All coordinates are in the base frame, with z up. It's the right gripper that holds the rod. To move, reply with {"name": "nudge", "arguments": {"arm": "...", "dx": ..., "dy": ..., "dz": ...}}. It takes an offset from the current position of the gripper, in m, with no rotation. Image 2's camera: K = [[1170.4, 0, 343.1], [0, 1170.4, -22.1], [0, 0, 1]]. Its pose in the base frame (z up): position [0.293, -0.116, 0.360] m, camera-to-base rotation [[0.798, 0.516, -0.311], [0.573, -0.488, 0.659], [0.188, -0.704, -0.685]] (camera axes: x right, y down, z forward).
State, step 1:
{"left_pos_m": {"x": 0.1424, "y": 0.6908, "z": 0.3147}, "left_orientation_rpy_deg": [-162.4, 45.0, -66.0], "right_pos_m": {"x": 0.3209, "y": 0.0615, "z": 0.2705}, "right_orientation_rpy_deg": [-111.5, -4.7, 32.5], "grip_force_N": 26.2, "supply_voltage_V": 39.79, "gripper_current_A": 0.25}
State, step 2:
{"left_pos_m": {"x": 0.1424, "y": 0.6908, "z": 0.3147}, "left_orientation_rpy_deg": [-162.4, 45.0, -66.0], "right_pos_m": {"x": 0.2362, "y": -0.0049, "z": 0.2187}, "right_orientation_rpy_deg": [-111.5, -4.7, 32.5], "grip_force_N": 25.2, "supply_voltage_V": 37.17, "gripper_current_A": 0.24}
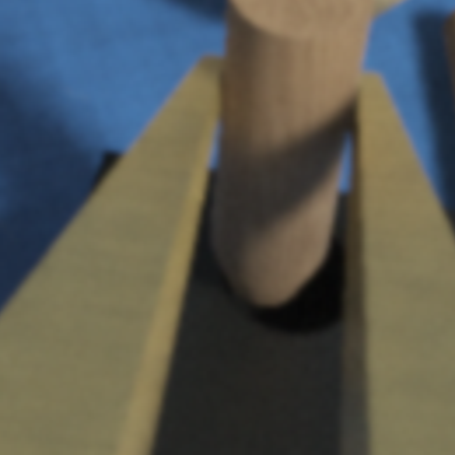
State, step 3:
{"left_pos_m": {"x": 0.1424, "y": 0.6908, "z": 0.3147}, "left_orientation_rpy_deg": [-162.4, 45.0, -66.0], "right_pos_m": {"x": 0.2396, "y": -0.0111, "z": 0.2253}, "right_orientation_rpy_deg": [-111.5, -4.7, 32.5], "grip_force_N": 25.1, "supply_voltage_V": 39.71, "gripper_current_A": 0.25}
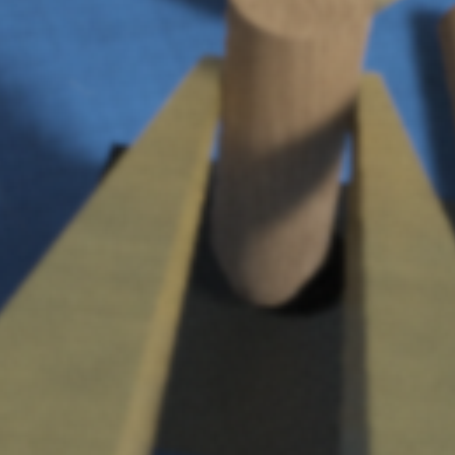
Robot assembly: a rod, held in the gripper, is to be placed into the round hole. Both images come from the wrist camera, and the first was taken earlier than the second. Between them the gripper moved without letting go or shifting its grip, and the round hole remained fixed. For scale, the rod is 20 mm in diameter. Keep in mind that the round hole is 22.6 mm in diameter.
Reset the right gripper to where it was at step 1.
{"name": "nudge", "arguments": {"arm": "right", "dx": 0.0813, "dy": 0.0726, "dz": 0.0452}}
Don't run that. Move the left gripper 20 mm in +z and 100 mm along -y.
{"name": "nudge", "arguments": {"arm": "left", "dx": 0.0000, "dy": -0.1000, "dz": 0.0200}}
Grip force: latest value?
25.1 N
